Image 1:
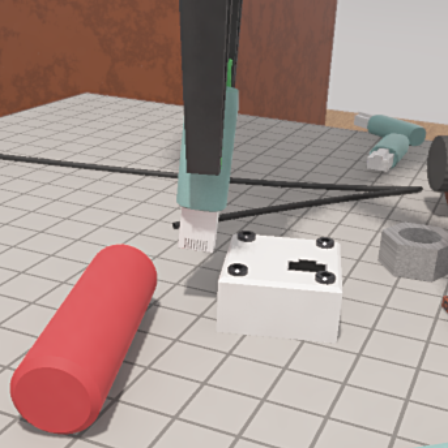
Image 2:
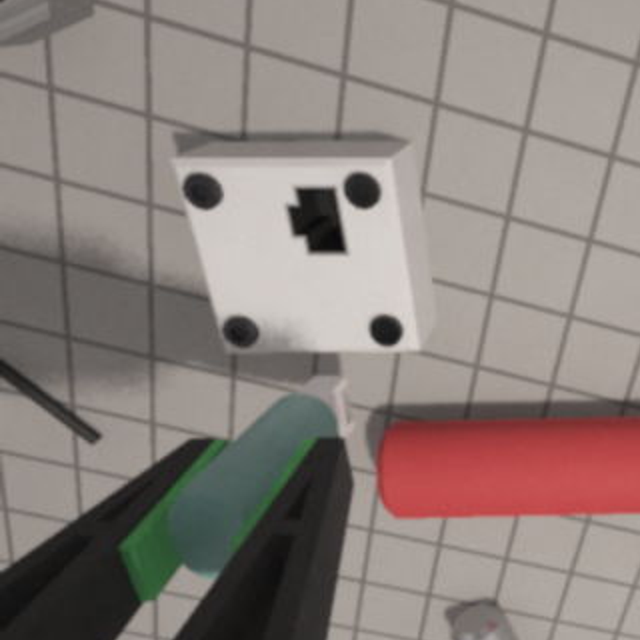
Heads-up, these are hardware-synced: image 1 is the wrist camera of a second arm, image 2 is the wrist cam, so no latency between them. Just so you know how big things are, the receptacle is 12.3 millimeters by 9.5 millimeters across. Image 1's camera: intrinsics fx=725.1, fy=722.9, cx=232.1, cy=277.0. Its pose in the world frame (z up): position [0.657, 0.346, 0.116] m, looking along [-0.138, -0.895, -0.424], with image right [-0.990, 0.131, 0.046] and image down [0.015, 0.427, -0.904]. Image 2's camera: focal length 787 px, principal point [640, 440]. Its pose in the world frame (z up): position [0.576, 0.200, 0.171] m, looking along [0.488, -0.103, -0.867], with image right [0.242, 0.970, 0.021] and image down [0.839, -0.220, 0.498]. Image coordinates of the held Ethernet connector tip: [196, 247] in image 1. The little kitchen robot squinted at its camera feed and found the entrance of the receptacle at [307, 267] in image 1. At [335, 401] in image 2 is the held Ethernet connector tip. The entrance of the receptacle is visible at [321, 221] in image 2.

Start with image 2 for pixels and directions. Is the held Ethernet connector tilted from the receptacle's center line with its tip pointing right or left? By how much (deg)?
right, 2 degrees
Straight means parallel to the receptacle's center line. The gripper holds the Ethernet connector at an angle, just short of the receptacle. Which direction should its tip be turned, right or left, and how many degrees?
Left, 2 degrees
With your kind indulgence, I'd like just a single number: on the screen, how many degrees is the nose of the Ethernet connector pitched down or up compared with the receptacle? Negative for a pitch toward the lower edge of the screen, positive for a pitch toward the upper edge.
-4°
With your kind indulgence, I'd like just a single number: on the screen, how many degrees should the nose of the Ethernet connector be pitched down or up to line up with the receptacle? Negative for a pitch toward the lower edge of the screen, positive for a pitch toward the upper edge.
+4°
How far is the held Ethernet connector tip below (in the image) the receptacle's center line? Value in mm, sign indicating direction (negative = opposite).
37
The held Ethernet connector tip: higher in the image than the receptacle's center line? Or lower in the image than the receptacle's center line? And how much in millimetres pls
lower, 37 mm
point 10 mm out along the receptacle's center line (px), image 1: [310, 238]
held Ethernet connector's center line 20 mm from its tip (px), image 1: [202, 190]
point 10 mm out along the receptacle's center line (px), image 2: [303, 235]
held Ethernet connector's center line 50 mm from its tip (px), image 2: [220, 528]
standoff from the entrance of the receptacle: 2 mm
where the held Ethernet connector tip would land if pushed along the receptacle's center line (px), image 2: [338, 397]
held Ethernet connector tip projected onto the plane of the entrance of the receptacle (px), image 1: [196, 252]
